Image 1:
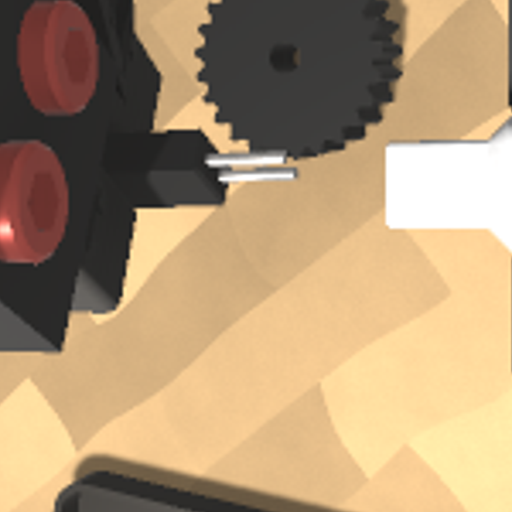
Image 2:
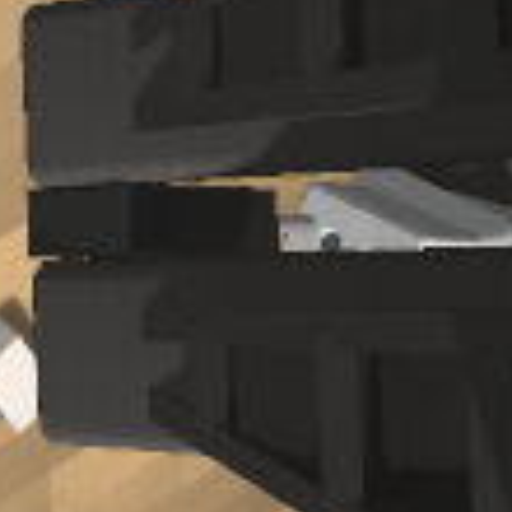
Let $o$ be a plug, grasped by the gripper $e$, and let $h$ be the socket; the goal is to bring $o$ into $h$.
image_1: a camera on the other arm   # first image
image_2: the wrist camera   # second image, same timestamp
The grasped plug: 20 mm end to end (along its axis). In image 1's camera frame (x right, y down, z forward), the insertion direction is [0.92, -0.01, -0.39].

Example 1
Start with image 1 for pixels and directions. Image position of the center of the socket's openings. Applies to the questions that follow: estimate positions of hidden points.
(400, 185)
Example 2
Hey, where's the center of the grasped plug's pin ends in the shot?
(290, 165)
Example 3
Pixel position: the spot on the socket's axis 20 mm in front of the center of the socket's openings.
(153, 187)
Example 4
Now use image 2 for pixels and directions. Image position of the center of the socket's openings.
(347, 250)
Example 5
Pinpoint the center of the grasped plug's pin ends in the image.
(288, 224)
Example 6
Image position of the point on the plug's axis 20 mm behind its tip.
(77, 220)
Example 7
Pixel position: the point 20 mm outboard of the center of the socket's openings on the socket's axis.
(163, 244)
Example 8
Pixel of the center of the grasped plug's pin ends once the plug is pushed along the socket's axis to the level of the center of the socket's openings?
(358, 228)
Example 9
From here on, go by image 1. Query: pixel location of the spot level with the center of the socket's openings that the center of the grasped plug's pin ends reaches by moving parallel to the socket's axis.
(399, 163)
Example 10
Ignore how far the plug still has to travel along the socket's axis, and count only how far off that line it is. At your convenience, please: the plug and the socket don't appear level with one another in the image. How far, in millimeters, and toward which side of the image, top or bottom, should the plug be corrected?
Toward the bottom, 1.6 mm
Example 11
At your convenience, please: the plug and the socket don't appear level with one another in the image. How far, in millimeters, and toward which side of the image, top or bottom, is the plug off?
Toward the top, 1.6 mm
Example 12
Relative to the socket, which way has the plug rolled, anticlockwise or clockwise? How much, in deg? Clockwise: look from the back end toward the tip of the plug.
Anticlockwise, 28°
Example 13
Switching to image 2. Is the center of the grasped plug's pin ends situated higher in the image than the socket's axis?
Yes
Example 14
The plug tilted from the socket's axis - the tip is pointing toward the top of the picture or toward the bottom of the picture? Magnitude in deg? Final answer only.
Up, 1°
